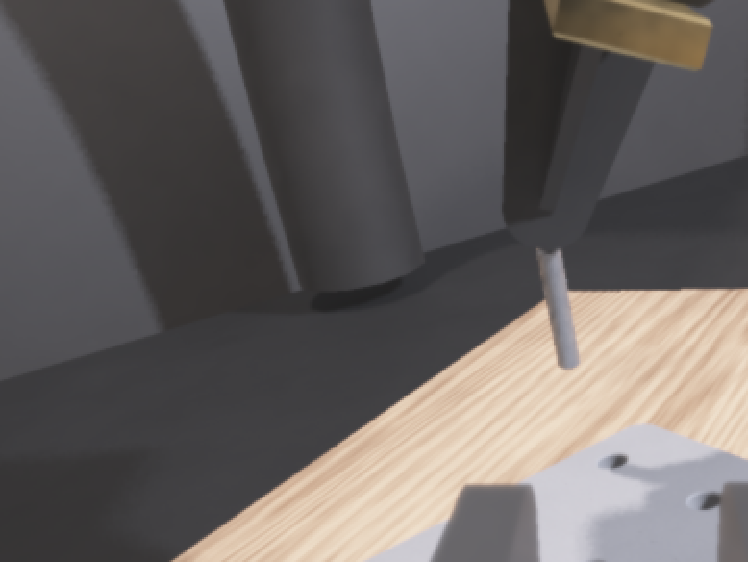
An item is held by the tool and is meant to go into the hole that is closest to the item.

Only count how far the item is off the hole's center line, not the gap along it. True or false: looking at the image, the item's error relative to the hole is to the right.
False
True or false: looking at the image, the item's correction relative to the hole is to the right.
True
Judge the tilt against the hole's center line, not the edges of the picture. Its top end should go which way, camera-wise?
Away from the camera.
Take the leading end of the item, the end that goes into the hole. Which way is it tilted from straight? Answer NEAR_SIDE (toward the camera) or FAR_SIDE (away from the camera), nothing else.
FAR_SIDE
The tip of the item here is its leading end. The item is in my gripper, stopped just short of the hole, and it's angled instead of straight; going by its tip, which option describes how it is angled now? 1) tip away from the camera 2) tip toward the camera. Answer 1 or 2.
1
